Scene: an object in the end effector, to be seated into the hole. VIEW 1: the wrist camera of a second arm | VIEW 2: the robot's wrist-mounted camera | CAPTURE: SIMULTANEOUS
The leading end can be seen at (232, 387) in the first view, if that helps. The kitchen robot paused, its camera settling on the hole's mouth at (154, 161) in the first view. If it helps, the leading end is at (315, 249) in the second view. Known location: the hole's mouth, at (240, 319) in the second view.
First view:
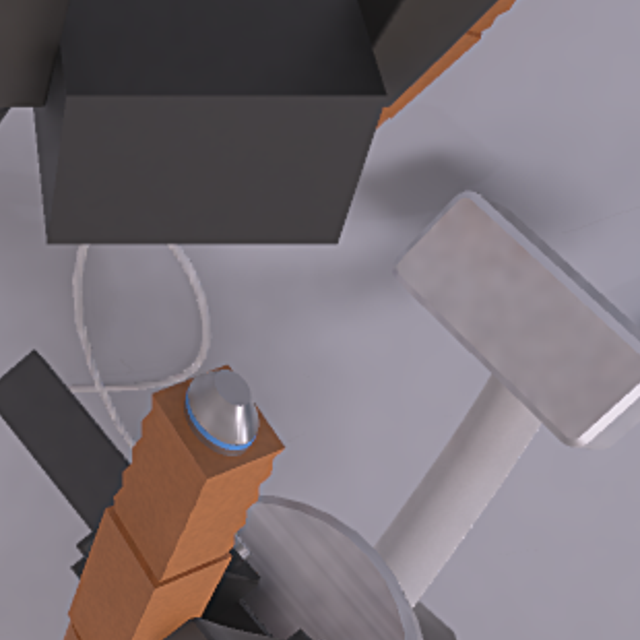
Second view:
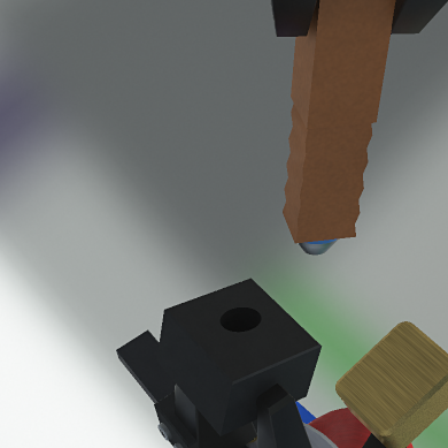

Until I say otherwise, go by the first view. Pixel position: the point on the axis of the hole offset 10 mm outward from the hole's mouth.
(138, 244)

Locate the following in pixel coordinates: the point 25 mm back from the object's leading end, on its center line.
(178, 509)

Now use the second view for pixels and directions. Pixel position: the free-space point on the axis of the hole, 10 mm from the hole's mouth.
(248, 283)

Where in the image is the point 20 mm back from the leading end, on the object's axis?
(326, 161)

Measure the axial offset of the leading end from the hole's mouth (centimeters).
2.6

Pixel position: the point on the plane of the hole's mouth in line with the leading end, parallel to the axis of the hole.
(288, 346)

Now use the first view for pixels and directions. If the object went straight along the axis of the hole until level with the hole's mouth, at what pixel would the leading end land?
(288, 192)

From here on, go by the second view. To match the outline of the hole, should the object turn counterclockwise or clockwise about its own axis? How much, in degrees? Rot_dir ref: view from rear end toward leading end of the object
25.1° counterclockwise

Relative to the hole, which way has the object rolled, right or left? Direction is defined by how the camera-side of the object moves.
Left

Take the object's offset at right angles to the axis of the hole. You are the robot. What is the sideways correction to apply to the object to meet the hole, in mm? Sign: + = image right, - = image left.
-11 mm

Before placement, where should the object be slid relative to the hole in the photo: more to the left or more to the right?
It should be slid more to the left.

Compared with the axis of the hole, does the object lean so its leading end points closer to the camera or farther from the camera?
Farther

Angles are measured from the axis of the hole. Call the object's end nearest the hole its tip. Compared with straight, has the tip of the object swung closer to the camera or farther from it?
farther

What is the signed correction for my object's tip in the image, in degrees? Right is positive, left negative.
-6.6°

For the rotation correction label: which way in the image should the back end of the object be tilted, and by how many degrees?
Right, 6.6°

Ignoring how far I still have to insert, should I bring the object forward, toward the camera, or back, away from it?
I should bring it back.

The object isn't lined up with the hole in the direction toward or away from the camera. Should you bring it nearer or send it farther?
Farther

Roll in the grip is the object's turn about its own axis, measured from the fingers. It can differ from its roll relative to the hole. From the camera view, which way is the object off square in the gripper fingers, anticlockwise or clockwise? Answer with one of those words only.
anticlockwise
